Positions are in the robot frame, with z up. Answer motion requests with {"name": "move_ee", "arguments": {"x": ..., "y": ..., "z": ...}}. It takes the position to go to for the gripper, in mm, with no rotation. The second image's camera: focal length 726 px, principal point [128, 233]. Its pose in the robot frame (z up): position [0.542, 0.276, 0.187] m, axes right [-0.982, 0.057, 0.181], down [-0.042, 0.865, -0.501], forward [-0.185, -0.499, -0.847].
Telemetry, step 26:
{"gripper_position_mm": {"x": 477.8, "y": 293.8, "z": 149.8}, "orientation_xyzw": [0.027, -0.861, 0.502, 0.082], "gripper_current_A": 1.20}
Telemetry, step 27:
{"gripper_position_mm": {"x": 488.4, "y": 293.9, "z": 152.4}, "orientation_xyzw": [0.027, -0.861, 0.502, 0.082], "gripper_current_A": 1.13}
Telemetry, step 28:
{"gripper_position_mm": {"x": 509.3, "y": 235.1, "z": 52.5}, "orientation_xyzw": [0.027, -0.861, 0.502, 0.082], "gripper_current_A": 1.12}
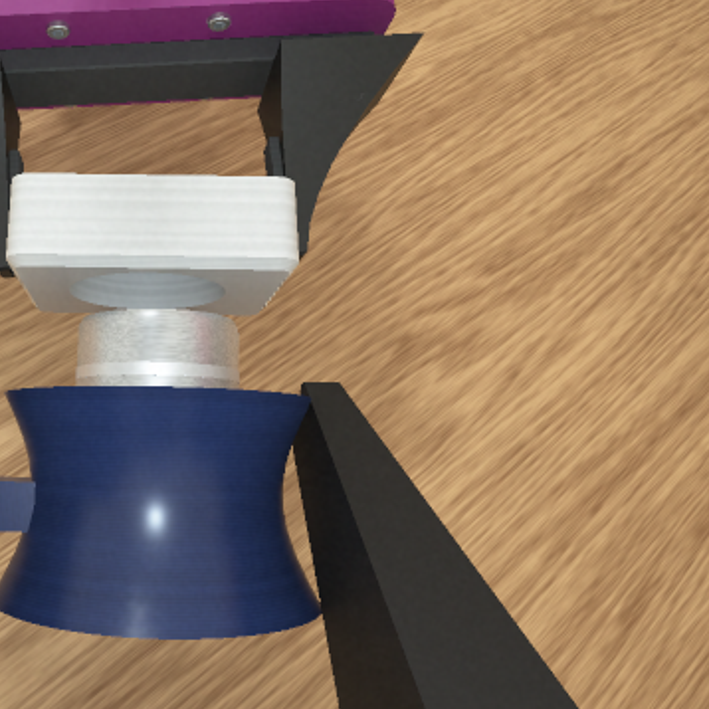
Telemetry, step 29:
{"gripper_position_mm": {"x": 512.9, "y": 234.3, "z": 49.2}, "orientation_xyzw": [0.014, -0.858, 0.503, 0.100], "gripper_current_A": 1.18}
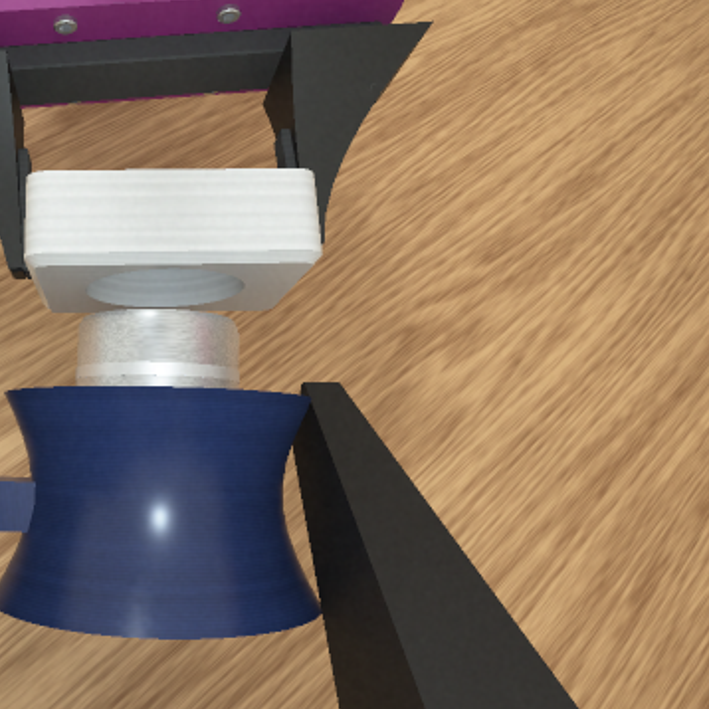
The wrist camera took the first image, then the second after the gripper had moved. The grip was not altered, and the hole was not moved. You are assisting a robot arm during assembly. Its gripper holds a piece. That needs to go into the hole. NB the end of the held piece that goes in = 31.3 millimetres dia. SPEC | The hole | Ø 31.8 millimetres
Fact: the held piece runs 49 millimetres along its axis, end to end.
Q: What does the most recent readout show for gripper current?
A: 1.18 A
